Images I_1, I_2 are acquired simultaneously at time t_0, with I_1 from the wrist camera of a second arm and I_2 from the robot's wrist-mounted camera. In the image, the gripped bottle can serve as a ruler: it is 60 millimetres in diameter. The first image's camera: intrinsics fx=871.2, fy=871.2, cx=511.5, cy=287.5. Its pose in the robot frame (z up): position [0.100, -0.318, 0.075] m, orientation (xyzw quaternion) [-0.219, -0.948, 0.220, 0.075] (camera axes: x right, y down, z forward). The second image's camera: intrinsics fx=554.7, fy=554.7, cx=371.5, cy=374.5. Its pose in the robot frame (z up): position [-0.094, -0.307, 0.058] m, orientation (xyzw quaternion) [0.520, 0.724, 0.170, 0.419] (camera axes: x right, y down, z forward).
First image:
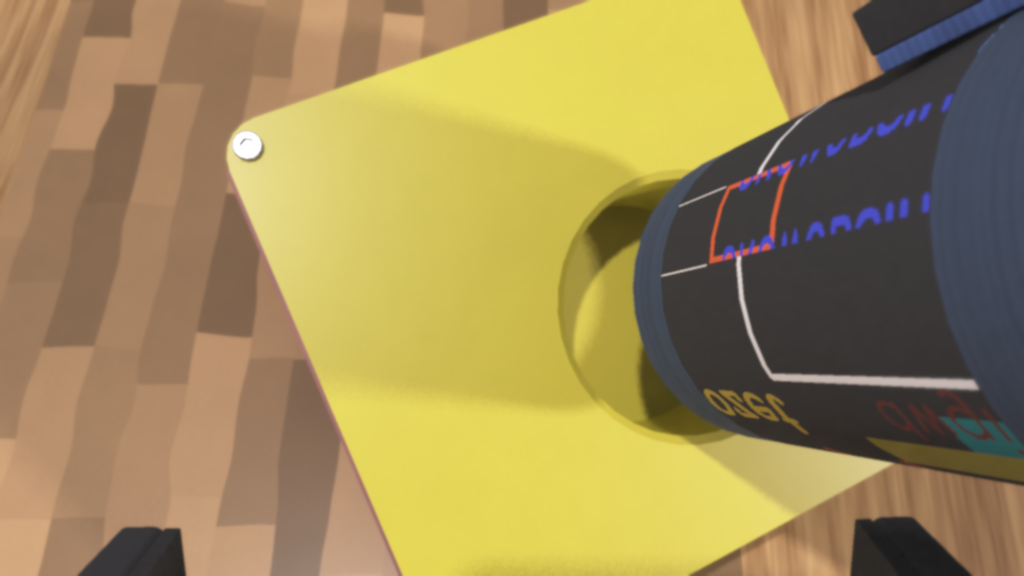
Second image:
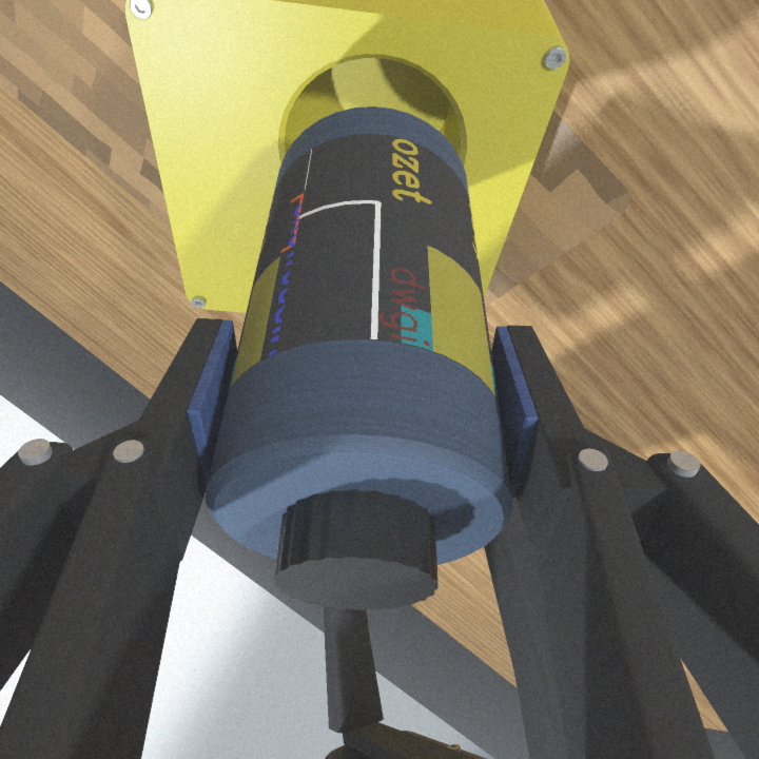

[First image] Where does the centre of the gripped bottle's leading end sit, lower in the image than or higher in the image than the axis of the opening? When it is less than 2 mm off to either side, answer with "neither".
neither

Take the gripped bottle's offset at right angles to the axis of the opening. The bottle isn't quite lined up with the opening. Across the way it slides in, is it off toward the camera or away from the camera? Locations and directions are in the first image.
away

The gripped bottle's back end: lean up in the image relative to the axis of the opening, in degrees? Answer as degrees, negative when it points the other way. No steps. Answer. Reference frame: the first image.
1

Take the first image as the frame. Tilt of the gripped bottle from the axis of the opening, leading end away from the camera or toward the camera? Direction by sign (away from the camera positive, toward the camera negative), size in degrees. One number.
0
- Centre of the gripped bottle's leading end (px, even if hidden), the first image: (764, 293)
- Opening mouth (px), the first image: (690, 305)
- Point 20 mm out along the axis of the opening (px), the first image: (729, 301)
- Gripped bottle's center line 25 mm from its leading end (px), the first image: (834, 283)
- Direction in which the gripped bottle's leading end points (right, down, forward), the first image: [-0.23, 0.08, 0.97]
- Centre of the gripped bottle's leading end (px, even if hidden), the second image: (372, 197)
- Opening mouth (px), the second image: (372, 154)
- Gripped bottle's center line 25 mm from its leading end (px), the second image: (370, 247)
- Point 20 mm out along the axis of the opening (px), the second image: (371, 186)
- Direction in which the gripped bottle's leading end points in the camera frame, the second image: [0.03, -0.79, 0.62]
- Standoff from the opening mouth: 30.4 mm
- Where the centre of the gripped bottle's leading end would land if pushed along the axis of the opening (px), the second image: (373, 146)
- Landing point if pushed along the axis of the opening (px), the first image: (700, 301)
